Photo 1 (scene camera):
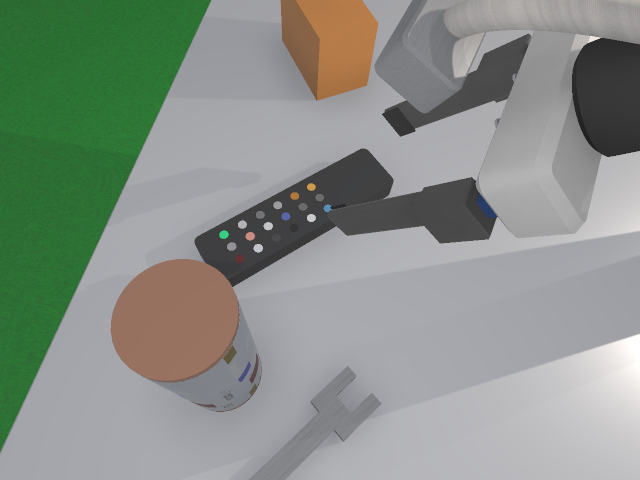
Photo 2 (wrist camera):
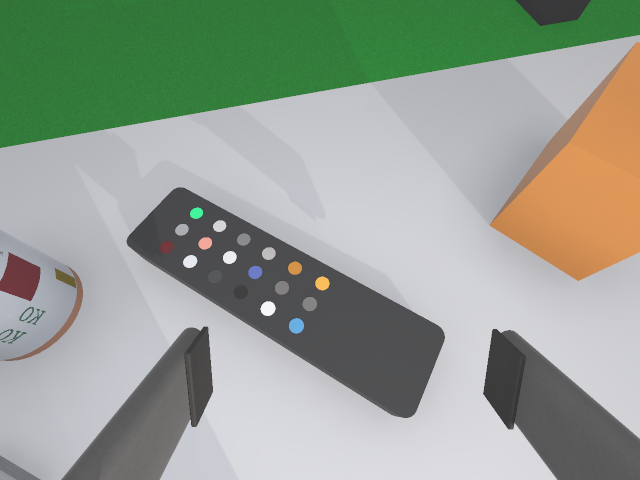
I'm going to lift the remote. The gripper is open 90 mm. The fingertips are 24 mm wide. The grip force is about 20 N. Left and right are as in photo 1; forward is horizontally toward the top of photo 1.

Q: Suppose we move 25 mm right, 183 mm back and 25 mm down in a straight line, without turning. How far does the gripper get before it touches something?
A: All the way
